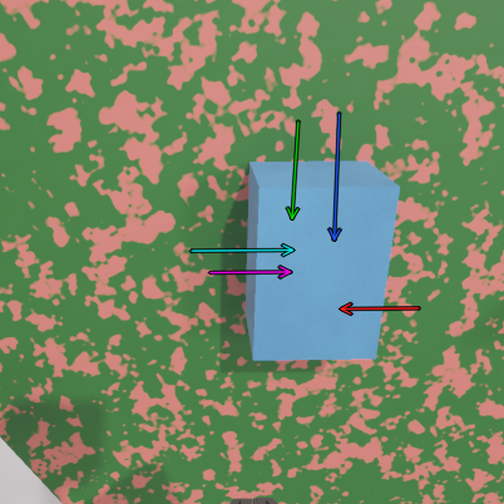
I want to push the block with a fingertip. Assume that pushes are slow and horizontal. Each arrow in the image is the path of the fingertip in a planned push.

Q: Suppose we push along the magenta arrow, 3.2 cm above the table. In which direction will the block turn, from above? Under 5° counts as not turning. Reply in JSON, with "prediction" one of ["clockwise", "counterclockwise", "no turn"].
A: {"prediction": "no turn"}
